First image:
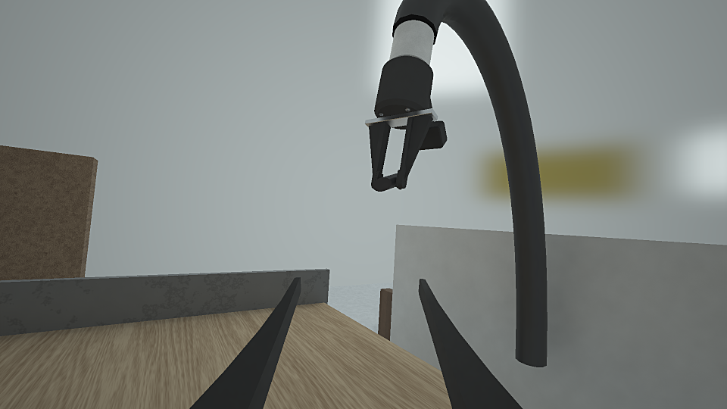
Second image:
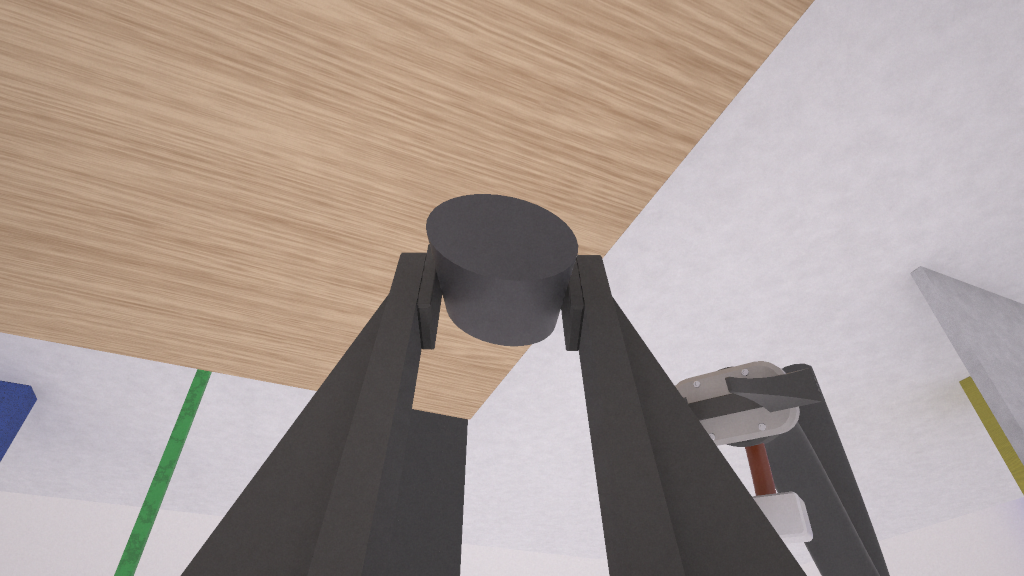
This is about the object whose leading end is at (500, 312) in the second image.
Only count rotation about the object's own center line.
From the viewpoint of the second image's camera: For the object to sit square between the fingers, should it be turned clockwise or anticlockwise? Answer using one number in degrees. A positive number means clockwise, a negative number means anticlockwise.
-13.0
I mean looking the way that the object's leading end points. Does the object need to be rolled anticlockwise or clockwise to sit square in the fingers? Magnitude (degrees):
13.0 degrees anticlockwise
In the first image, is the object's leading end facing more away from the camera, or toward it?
Toward
